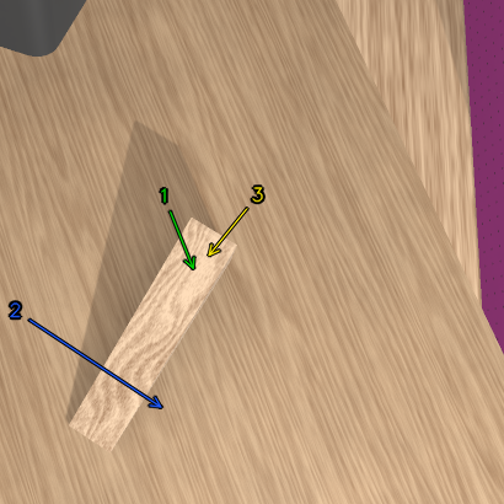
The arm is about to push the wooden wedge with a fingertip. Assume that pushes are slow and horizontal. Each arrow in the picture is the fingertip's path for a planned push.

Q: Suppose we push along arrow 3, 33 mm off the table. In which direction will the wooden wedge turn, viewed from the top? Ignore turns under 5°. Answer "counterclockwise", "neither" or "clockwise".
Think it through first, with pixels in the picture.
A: The push goes from (247, 208) to (209, 255).
In the picture, it goes mostly down.
The center of mass is at (168, 311). Projected to the push's height, it's at (167, 307).
The push's line passes through the center of mass.
Pushing down, through the center of mass, slides it with almost no turn.
Answer: neither
